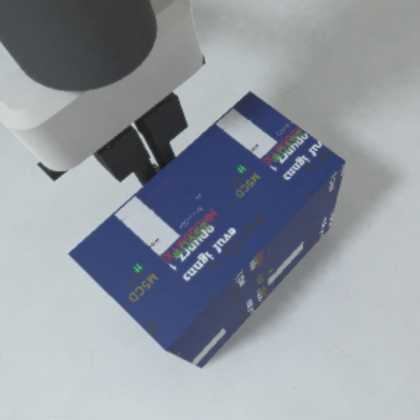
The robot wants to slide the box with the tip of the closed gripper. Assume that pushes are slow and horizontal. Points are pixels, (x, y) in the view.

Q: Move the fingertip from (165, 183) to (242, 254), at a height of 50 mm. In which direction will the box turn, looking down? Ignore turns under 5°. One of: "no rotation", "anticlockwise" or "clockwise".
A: no rotation
